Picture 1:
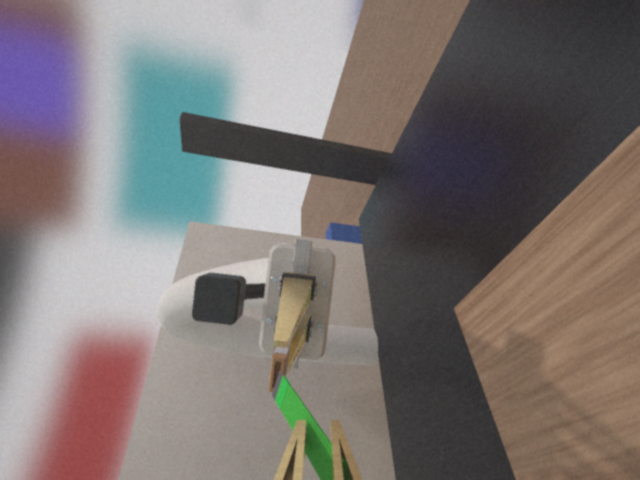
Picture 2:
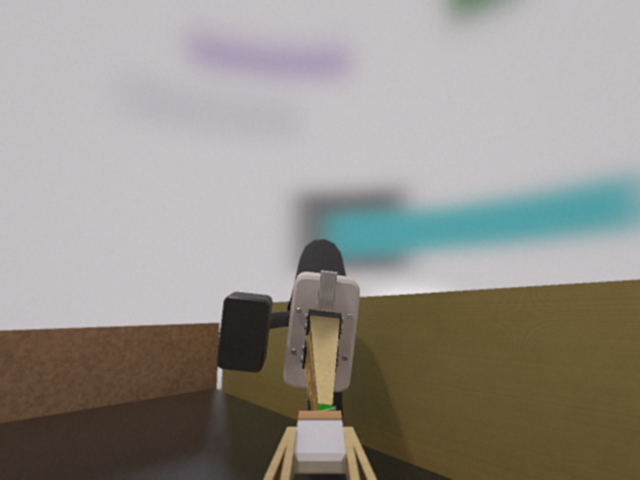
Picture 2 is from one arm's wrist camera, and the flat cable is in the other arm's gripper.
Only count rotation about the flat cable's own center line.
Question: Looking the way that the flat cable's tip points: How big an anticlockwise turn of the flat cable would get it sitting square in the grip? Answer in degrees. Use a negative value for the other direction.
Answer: 19
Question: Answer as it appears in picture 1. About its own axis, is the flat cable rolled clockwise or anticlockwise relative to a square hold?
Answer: Clockwise
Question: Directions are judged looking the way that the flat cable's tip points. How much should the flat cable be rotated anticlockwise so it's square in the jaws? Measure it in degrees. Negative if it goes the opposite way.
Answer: 19
